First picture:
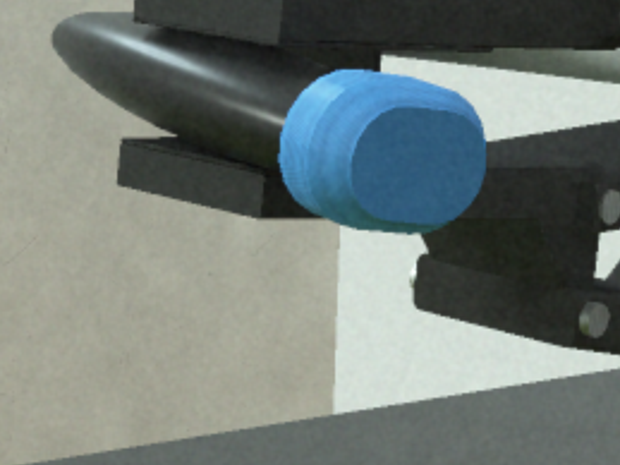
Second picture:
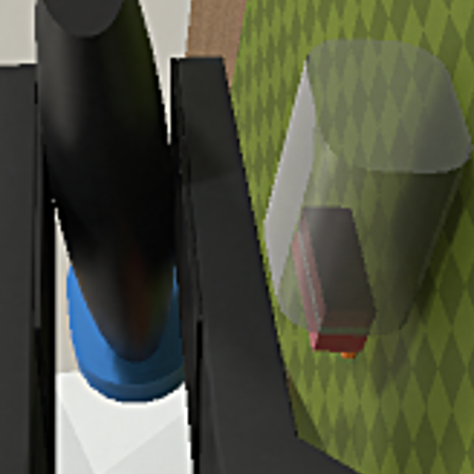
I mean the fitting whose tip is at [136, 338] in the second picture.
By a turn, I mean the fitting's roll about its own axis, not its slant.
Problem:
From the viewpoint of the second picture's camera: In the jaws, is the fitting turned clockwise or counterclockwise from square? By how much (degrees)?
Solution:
counterclockwise, 4°
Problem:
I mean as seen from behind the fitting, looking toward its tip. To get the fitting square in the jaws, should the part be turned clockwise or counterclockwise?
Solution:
clockwise
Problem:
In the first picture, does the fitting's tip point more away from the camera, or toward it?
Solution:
toward
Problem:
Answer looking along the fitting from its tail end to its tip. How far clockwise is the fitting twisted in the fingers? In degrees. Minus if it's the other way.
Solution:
-4
